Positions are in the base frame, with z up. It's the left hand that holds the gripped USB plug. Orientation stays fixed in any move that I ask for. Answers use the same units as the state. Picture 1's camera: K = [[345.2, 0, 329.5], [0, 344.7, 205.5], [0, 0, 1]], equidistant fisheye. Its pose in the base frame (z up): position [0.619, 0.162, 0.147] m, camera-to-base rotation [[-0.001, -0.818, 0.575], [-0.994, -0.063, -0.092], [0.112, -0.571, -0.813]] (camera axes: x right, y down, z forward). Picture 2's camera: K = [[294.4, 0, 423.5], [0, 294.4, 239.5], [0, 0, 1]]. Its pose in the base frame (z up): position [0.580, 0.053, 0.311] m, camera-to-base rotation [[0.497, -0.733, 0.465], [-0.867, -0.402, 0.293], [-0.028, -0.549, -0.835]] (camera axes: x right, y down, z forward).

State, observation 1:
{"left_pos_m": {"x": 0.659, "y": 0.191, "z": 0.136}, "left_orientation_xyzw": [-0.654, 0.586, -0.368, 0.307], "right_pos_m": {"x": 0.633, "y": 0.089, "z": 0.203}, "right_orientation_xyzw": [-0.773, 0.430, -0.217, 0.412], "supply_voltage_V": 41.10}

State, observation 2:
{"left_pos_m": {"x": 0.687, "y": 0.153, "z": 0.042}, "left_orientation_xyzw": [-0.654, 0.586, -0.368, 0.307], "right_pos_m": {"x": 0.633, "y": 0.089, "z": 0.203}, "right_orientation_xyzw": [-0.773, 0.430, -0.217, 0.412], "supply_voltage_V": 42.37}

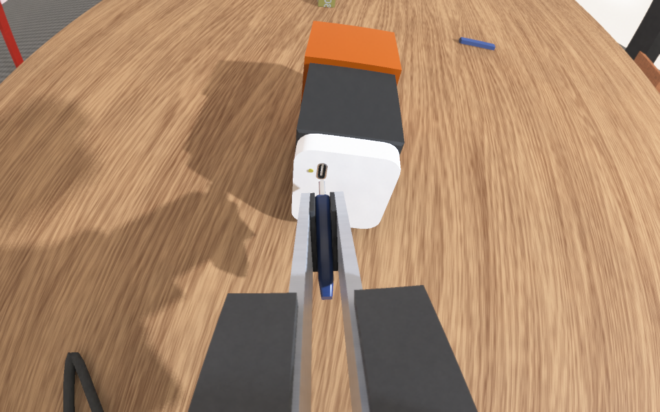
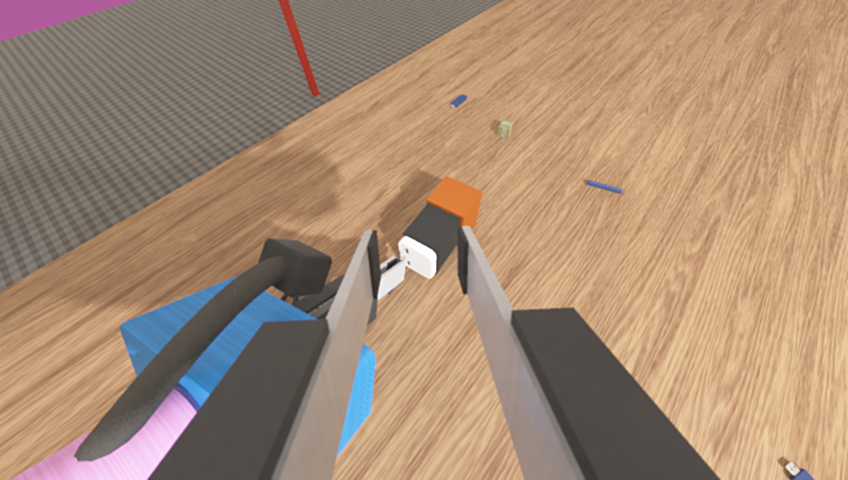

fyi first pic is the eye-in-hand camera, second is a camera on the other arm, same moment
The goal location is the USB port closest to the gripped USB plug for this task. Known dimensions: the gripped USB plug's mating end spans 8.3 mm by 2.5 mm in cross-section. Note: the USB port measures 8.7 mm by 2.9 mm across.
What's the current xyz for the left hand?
{"x": 0.687, "y": 0.153, "z": 0.042}
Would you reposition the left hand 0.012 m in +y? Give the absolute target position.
{"x": 0.687, "y": 0.165, "z": 0.042}
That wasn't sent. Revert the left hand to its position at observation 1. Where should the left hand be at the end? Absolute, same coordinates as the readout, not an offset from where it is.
{"x": 0.659, "y": 0.191, "z": 0.136}
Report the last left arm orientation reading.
[-0.654, 0.586, -0.368, 0.307]
